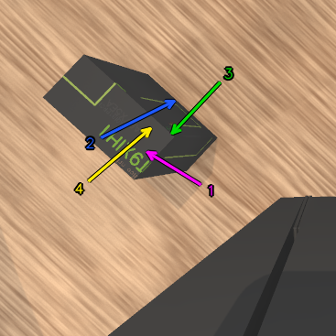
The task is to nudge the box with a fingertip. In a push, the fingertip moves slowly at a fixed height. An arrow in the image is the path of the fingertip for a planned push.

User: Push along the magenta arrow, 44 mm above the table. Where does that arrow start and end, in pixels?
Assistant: From (199, 184) to (147, 152)

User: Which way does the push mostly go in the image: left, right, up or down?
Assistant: left

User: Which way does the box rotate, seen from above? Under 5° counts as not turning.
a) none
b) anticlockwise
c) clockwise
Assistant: c
